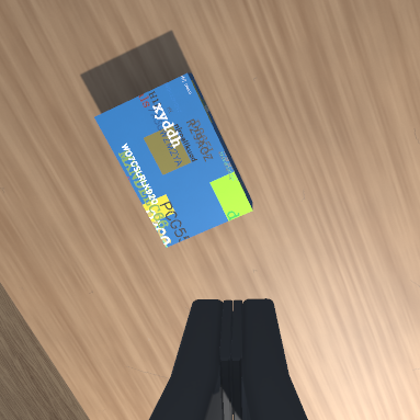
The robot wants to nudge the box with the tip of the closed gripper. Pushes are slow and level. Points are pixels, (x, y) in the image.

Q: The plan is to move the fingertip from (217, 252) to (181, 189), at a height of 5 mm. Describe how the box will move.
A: It slides, and turns clockwise by about 15° (seen from above).
